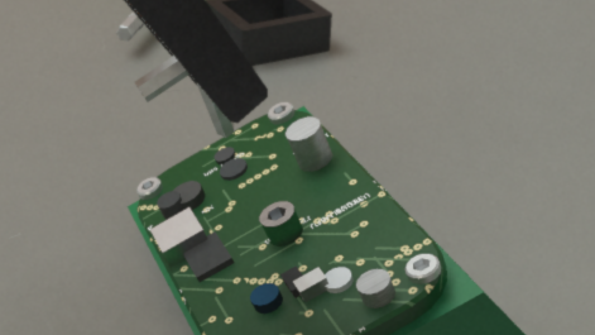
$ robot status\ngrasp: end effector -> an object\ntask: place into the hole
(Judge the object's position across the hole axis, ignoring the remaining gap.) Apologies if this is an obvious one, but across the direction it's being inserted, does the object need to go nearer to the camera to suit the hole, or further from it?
further

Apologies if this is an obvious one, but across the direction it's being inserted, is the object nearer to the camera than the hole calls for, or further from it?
nearer

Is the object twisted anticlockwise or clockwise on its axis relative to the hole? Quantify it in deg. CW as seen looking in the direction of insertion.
2 degrees anticlockwise

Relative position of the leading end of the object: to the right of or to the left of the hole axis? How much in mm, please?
1.9 mm left

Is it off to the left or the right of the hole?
left

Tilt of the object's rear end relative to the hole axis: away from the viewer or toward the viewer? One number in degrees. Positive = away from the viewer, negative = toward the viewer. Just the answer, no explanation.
-35

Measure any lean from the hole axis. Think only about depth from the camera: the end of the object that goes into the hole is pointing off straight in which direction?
Away from the camera
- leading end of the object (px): (226, 128)
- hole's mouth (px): (276, 213)
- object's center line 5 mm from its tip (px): (221, 118)
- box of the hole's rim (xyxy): [267, 206, 285, 220]
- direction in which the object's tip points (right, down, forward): [0.22, 0.20, 0.95]
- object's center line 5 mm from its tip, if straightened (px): (215, 107)
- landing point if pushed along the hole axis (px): (268, 219)
